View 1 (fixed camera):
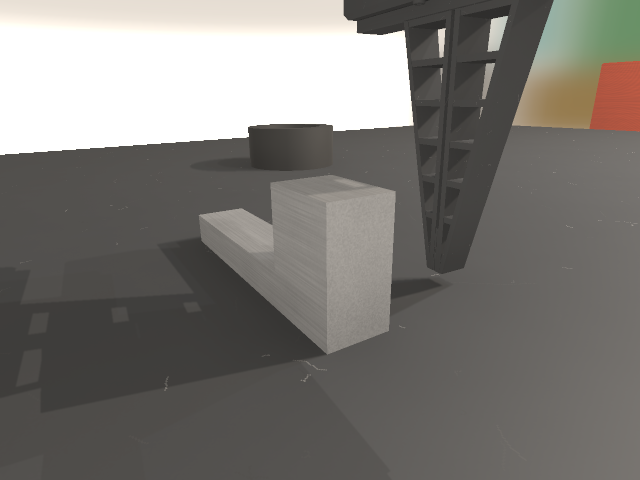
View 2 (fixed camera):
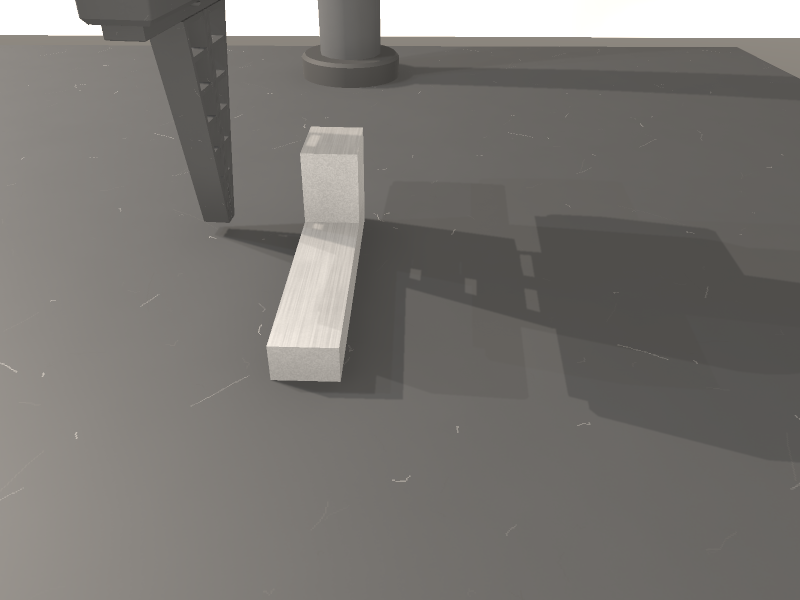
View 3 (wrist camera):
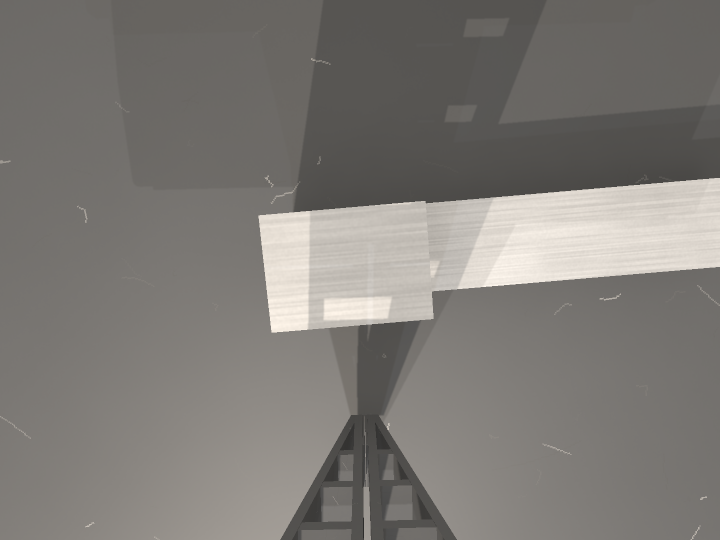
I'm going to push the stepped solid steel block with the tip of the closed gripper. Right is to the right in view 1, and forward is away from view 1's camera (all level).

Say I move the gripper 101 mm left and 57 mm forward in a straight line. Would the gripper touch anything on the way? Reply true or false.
true
